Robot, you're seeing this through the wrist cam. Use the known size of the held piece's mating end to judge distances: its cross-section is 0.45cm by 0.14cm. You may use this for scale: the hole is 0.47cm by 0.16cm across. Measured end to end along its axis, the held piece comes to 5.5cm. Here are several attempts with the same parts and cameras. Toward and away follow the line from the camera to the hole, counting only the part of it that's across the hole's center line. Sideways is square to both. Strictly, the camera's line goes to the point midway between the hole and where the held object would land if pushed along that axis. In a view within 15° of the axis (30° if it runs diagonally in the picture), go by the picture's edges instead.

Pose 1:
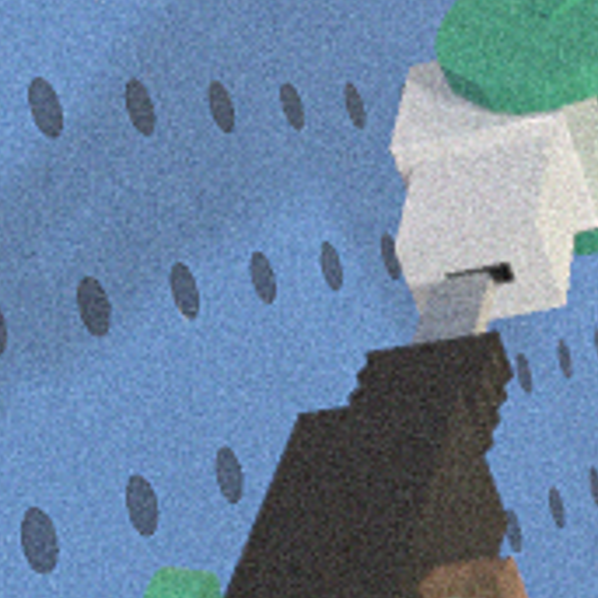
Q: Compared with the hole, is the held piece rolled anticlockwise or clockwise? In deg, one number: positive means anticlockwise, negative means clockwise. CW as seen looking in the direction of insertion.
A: 0

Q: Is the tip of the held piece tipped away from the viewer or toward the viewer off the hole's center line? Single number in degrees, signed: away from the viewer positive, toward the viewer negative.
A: 2

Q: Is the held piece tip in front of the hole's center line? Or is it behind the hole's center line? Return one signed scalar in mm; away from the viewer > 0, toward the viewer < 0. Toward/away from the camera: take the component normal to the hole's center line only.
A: -1.8
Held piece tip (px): [467, 281]
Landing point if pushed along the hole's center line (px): [472, 255]
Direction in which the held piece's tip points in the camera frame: [0.19, -0.54, 0.82]

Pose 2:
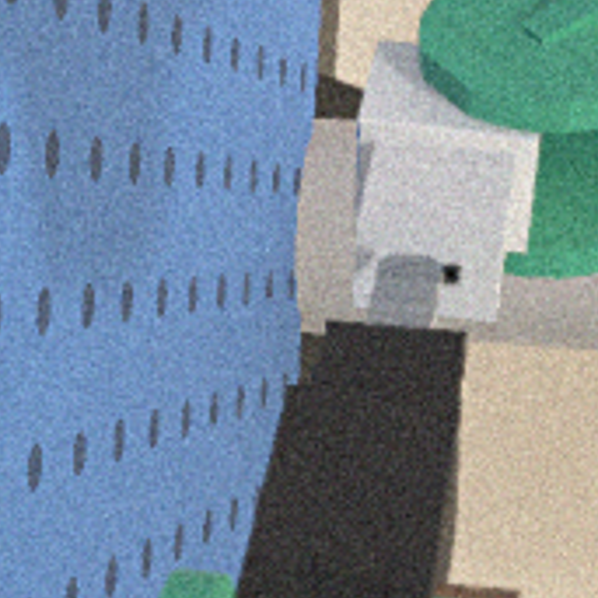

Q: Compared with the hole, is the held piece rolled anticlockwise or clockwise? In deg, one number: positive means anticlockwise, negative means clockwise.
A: 2

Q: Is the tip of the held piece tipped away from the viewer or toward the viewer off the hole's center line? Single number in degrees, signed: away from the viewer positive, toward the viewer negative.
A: 0

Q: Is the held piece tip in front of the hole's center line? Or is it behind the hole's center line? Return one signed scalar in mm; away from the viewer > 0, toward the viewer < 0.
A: -3.7
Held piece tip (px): [412, 260]
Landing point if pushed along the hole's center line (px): [419, 227]
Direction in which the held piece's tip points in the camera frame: [0.10, -0.57, 0.81]

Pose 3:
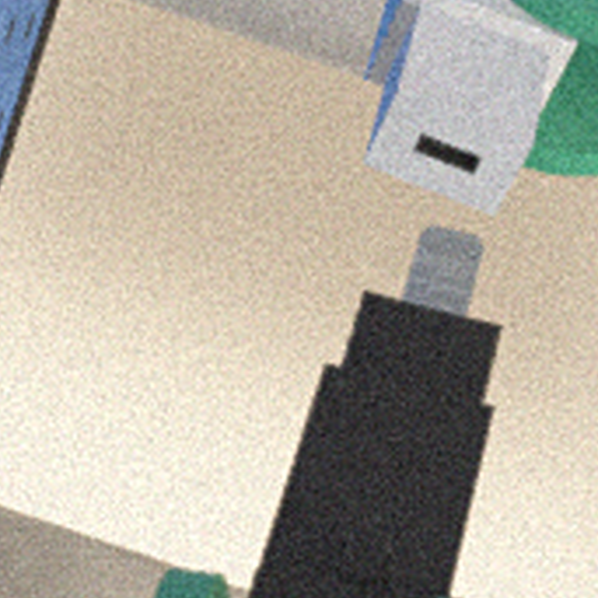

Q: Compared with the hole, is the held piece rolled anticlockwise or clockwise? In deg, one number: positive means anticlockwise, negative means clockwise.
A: 11

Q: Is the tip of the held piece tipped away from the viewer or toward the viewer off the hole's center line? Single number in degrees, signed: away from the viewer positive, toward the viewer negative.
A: 2

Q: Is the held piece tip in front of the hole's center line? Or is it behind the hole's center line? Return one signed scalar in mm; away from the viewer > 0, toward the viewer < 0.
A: -1.4
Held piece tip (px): [454, 235]
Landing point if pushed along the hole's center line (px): [474, 144]
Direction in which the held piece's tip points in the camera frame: [0.17, -0.61, 0.77]

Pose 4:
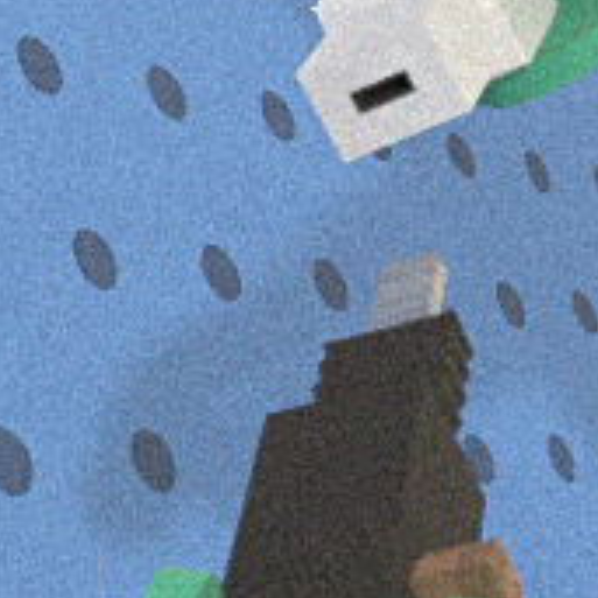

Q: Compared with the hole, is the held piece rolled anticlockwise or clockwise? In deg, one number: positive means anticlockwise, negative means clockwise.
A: -8

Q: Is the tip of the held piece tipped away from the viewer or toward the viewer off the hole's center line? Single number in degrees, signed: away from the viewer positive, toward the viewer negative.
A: -4

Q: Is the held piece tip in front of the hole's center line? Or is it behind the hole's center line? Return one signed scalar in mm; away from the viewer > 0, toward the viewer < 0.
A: 6.0
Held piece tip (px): [415, 261]
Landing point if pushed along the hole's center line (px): [440, 214]
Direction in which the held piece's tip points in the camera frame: [0.10, -0.57, 0.81]

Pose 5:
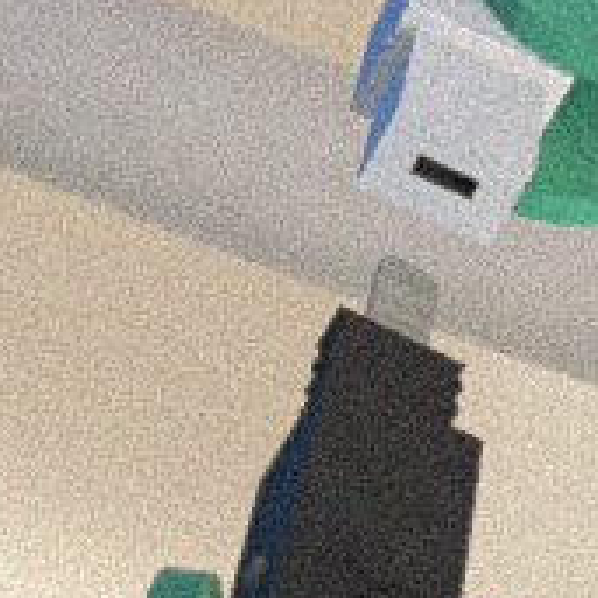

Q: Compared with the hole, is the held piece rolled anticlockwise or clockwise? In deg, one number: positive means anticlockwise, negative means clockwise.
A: -2

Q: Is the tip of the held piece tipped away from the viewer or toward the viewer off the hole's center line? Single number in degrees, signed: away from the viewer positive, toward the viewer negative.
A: 1

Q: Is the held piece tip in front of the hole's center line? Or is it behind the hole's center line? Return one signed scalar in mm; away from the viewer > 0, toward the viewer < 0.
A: 5.1
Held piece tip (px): [408, 269]
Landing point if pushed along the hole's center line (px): [415, 232]
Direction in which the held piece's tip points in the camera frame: [0.10, -0.56, 0.82]

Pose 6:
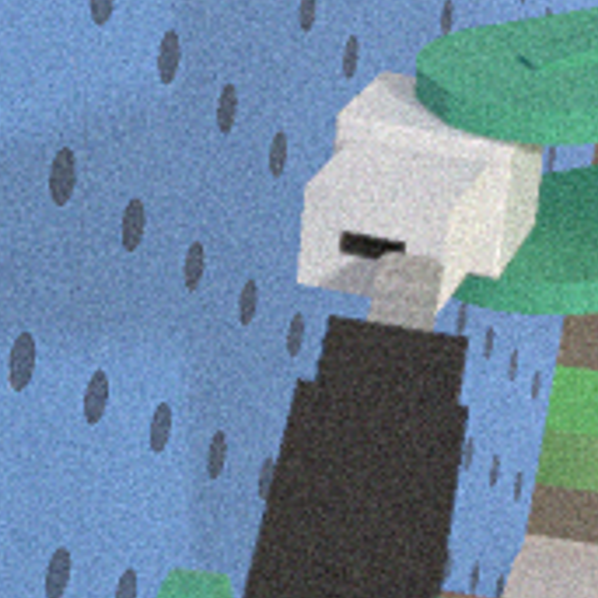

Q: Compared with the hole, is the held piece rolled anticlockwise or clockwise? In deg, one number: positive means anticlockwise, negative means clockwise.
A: -4

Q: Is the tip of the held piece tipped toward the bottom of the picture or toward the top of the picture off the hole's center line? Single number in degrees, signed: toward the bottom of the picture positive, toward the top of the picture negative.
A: -14

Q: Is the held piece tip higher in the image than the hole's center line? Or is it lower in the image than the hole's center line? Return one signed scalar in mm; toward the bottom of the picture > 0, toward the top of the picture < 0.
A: 0.5
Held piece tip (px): [413, 260]
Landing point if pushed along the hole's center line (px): [415, 258]
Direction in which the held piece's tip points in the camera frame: [0.10, -0.57, 0.81]

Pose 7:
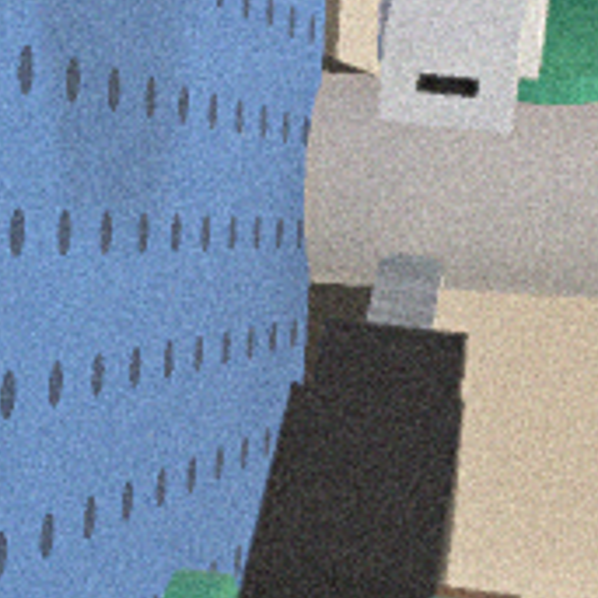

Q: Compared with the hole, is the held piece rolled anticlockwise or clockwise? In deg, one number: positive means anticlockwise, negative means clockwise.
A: 0

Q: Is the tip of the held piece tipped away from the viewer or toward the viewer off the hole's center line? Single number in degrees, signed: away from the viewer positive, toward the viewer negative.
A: 0

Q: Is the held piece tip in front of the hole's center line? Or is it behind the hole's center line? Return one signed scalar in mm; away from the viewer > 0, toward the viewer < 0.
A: 0.0
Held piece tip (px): [412, 260]
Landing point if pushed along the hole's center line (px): [447, 85]
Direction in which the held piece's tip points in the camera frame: [0.10, -0.57, 0.81]

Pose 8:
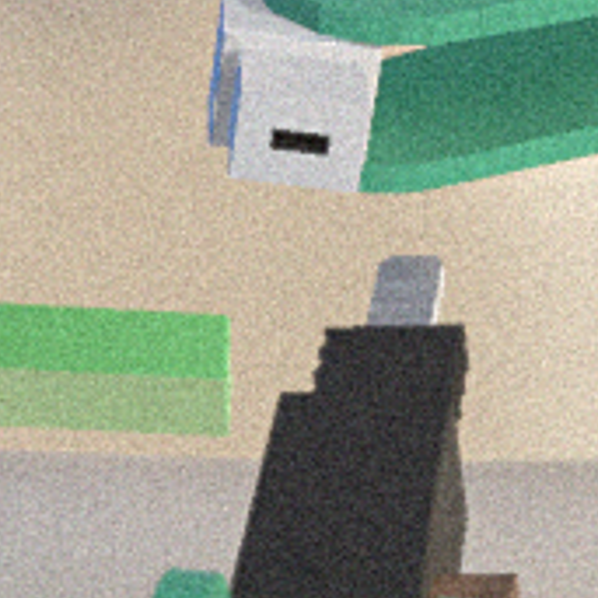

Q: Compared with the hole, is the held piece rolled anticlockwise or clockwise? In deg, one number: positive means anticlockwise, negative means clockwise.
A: 15

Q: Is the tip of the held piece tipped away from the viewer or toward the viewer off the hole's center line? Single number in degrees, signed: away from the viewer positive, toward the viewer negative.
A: -10

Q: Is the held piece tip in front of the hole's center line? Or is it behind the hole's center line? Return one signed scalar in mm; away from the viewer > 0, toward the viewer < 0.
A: -0.3
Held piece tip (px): [413, 260]
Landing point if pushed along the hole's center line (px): [384, 125]
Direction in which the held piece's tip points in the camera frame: [0.10, -0.57, 0.81]
